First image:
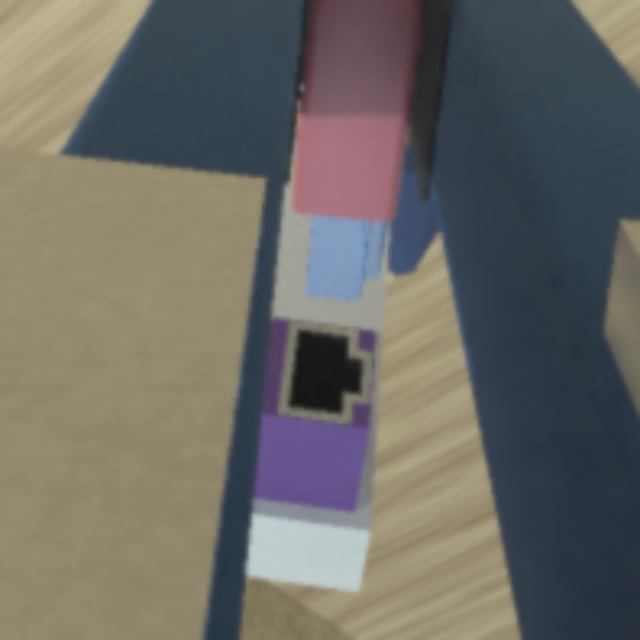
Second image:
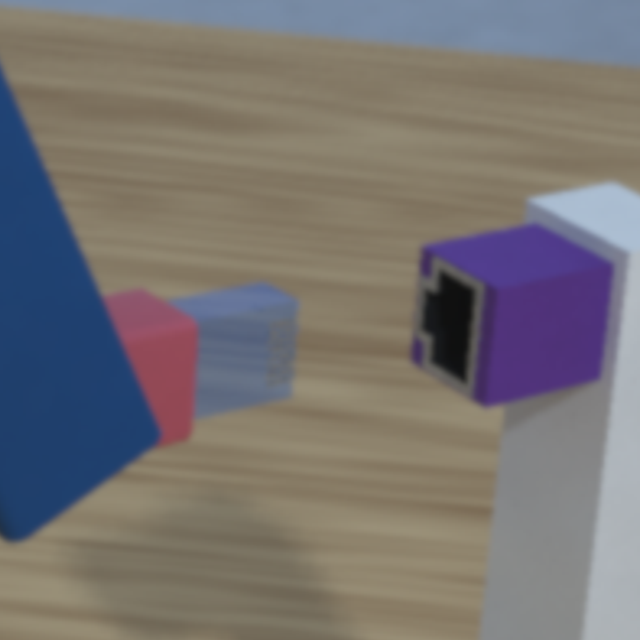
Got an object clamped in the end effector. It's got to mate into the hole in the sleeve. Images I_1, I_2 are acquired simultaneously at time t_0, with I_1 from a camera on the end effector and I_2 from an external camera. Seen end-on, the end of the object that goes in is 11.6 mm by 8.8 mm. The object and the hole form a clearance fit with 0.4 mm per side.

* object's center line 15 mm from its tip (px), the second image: (167, 363)
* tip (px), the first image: (335, 261)
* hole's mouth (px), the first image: (319, 370)
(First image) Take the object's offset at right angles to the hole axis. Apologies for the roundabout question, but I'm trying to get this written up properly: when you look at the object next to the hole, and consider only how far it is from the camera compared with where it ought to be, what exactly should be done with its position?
Move it farther from the camera
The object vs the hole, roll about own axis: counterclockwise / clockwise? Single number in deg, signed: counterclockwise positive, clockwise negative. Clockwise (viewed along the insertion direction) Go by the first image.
2
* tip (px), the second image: (279, 338)
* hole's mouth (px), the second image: (452, 326)
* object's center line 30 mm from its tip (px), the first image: (356, 78)
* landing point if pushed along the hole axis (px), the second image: (456, 300)
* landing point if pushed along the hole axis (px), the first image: (316, 392)
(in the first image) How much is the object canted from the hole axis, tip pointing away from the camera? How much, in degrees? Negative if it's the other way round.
1
